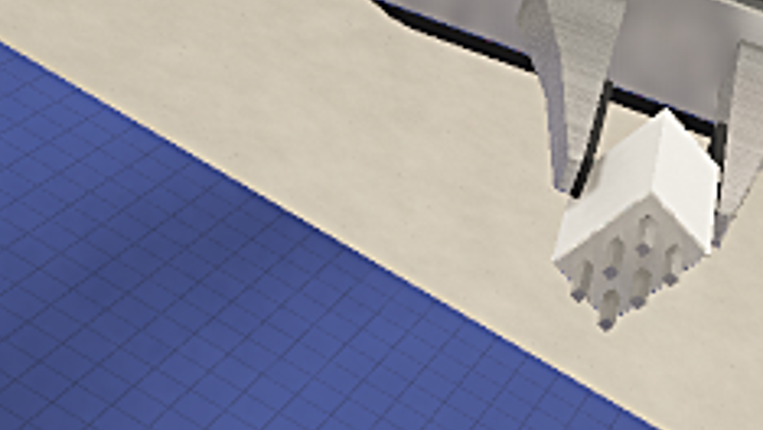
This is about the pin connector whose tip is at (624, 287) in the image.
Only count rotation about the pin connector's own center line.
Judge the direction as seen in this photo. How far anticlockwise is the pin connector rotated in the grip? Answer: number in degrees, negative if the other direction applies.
-30

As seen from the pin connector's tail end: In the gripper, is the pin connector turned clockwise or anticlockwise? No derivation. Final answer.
Anticlockwise

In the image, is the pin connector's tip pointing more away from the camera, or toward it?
Toward

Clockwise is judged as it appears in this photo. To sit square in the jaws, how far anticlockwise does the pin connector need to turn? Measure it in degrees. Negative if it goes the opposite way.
30

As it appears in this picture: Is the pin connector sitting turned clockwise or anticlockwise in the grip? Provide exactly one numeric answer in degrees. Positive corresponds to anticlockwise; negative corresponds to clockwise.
-30
